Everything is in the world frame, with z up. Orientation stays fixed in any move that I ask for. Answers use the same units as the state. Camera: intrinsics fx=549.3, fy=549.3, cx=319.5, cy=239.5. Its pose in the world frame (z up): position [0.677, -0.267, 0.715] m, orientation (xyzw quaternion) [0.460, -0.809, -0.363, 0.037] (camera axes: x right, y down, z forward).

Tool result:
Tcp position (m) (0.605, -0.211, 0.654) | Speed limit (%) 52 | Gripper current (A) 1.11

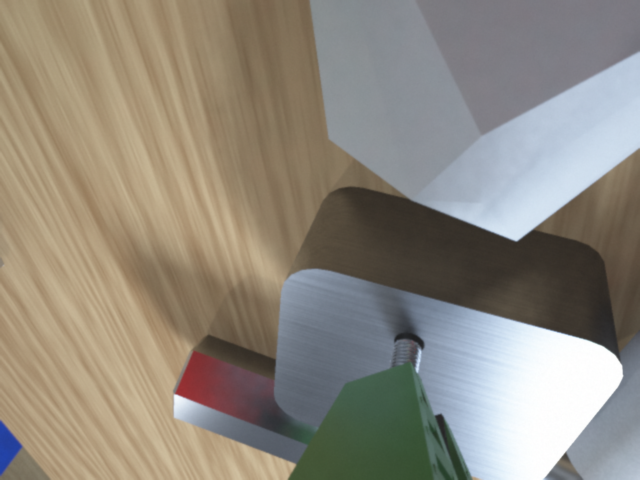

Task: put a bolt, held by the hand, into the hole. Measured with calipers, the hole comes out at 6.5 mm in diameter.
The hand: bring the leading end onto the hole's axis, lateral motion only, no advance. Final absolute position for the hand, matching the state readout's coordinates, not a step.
(0.605, -0.211, 0.654)
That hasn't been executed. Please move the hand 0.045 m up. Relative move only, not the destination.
(0.000, 0.000, 0.045)
